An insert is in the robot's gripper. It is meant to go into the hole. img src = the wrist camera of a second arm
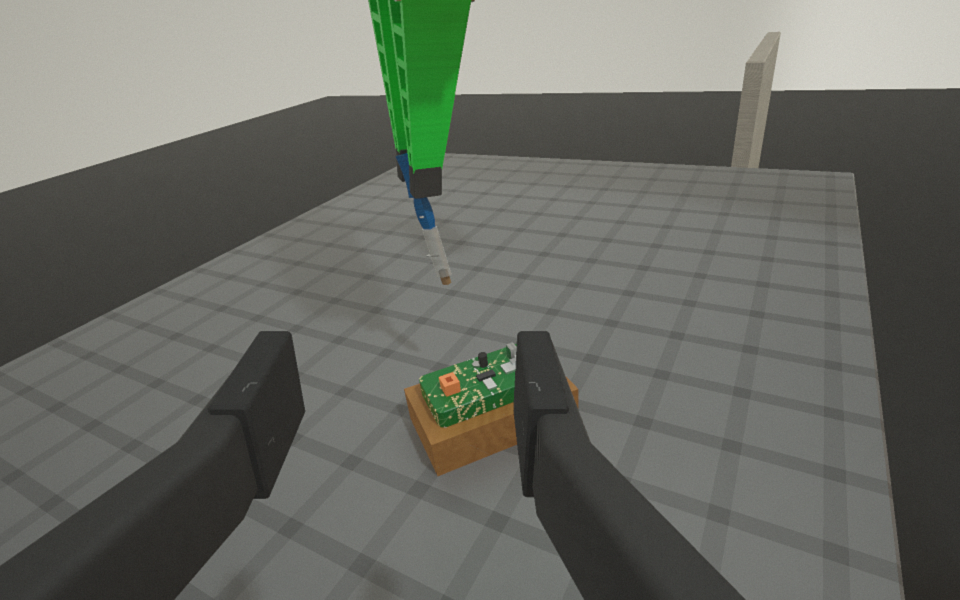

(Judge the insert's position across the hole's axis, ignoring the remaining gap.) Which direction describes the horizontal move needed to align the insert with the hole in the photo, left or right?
Left
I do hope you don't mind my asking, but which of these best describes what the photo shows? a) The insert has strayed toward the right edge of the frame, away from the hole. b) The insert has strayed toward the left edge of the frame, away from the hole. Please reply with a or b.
a
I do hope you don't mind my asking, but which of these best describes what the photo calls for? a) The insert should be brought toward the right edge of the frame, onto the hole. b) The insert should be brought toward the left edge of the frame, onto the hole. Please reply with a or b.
b
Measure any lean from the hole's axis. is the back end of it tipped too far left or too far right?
left
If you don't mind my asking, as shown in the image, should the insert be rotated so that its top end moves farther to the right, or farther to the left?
Its top end should move 8° farther to the right.
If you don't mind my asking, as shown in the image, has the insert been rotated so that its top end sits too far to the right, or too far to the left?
Its top end sits 8° too far to the left.
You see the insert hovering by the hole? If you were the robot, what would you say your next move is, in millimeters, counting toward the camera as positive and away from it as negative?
+41.4 mm
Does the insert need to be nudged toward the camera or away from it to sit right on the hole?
Toward it
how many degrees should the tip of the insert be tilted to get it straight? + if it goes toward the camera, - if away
-7°
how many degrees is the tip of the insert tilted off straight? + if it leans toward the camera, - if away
+7°
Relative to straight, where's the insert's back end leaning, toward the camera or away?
It's leaning away from the camera.
